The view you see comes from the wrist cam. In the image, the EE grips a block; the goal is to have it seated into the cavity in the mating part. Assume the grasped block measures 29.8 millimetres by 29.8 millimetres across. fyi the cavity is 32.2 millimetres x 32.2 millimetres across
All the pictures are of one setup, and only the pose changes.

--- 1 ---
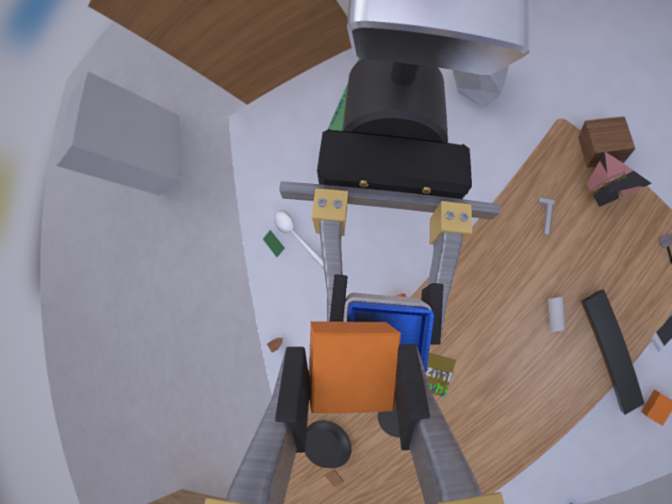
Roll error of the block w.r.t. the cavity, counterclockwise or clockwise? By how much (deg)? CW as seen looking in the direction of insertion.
Counterclockwise, 3 degrees
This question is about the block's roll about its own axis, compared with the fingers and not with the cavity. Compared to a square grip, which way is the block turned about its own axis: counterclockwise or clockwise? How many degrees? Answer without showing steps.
Clockwise, 4 degrees
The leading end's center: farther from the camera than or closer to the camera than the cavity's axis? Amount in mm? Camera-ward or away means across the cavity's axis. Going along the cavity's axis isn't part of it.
Closer, 5 mm
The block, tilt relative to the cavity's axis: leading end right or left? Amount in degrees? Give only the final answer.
Left, 9 degrees
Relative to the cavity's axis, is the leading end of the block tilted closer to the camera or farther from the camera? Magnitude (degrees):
Closer, 3 degrees
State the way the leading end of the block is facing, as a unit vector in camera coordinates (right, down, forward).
[-0.14, 0.00, 0.99]

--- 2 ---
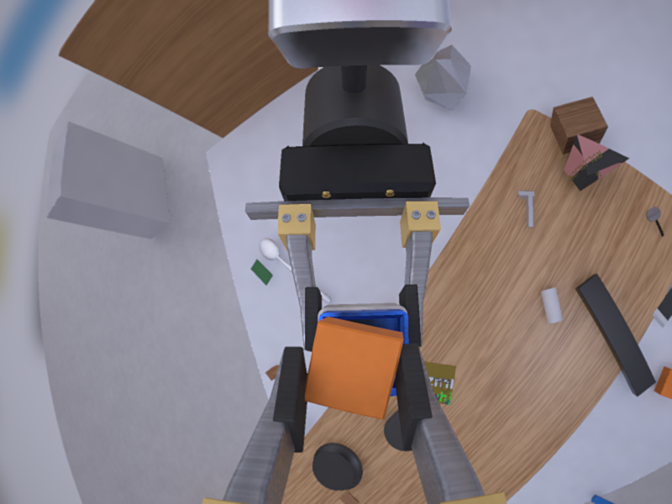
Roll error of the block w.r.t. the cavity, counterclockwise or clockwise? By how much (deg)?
Clockwise, 13 degrees
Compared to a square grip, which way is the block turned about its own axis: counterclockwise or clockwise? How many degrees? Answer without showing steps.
Clockwise, 13 degrees
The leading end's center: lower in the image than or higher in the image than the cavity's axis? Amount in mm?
Higher, 1 mm
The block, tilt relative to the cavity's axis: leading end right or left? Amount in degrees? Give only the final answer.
Right, 7 degrees
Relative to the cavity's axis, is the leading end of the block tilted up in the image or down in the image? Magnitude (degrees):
Down, 1 degree
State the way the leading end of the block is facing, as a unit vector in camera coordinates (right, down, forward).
[0.15, 0.10, 0.98]

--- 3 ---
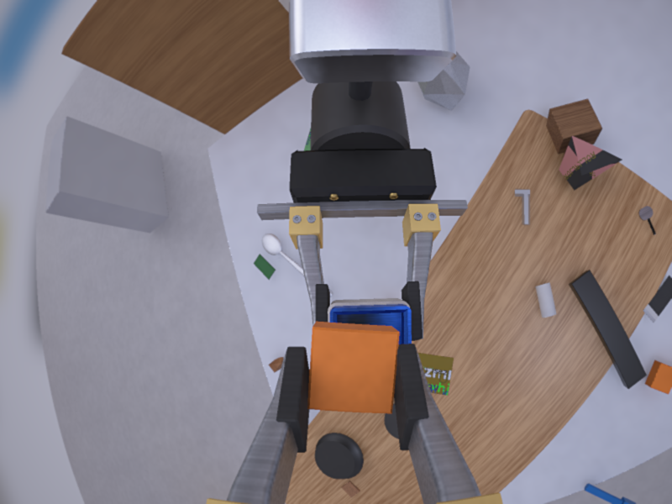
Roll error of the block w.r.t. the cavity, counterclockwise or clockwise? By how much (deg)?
Clockwise, 5 degrees
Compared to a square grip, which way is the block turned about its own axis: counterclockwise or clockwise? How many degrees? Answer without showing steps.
Clockwise, 5 degrees
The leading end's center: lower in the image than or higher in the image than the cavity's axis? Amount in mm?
Higher, 1 mm
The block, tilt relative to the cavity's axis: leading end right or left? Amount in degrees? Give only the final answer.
Left, 1 degree
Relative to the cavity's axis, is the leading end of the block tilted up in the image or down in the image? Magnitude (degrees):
Down, 2 degrees
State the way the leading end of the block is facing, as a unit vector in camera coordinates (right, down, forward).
[0.00, 0.10, 0.99]

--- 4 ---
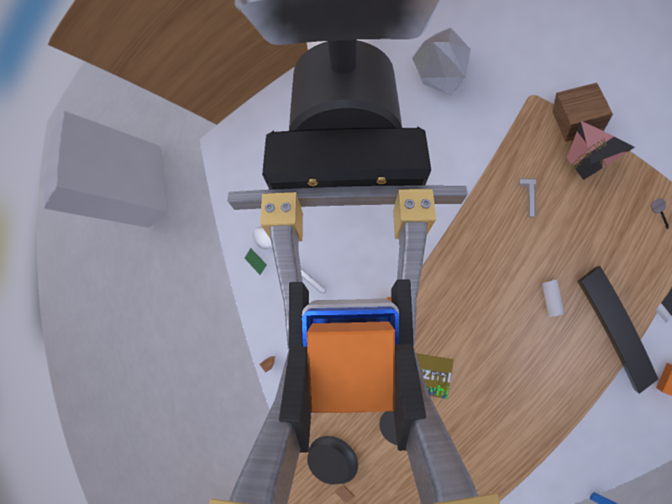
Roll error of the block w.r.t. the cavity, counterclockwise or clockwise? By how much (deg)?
0 degrees
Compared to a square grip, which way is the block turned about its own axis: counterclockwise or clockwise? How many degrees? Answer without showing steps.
0 degrees
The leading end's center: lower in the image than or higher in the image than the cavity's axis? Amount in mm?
0 mm
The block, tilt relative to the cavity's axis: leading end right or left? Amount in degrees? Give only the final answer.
0 degrees
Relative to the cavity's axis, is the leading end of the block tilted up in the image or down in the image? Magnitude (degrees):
0 degrees
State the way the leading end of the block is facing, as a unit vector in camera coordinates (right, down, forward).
[0.02, 0.05, 1.00]

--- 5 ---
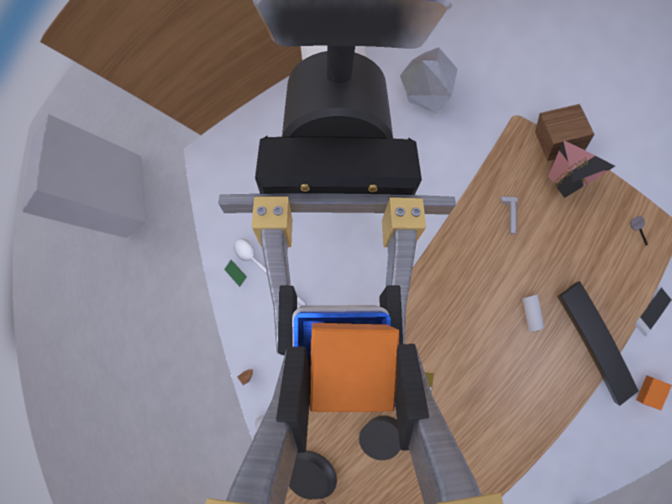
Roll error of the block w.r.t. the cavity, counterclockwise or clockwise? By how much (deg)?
Clockwise, 2 degrees
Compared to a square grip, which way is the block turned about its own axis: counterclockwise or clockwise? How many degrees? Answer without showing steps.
Clockwise, 4 degrees
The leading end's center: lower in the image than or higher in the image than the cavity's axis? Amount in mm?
0 mm
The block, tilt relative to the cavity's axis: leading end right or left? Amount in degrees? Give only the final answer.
Left, 3 degrees
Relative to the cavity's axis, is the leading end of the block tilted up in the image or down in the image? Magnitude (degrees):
0 degrees
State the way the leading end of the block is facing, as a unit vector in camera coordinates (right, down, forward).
[-0.09, 0.10, 0.99]

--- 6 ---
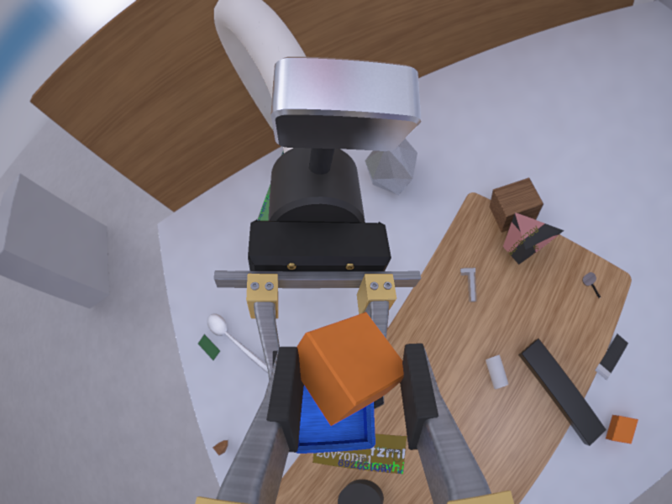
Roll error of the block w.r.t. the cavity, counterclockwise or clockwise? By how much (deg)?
Counterclockwise, 25 degrees
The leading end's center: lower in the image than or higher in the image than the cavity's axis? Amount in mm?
Higher, 17 mm
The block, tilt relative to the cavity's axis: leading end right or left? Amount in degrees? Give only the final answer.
Left, 17 degrees
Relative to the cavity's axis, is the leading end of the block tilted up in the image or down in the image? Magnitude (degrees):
Down, 29 degrees
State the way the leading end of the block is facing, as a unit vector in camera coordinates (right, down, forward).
[-0.42, 0.70, 0.58]

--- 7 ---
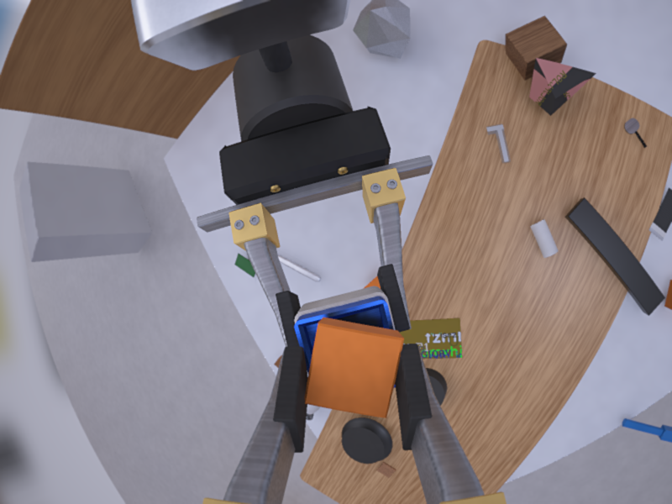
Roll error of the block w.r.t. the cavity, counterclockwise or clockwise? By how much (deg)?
Clockwise, 25 degrees
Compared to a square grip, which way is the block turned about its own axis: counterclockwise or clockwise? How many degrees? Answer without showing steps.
Clockwise, 12 degrees
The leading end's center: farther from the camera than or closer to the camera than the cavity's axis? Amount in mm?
Farther, 1 mm
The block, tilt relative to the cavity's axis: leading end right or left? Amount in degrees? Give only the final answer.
Right, 1 degree
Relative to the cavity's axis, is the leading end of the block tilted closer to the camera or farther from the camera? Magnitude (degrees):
Farther, 7 degrees
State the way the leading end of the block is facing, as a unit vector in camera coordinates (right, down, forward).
[0.04, 0.08, 1.00]

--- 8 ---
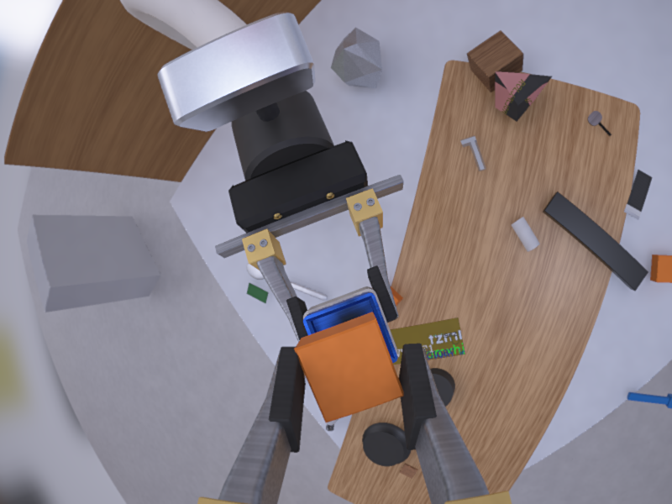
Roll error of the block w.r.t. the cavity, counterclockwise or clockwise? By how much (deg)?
0 degrees
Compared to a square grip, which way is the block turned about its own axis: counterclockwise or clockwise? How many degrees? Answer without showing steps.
Counterclockwise, 19 degrees
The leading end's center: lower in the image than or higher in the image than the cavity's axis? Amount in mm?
Higher, 1 mm
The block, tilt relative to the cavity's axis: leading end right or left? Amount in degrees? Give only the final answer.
0 degrees
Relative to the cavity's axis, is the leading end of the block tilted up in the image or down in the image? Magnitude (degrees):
0 degrees
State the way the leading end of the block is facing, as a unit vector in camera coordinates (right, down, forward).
[0.02, 0.05, 1.00]
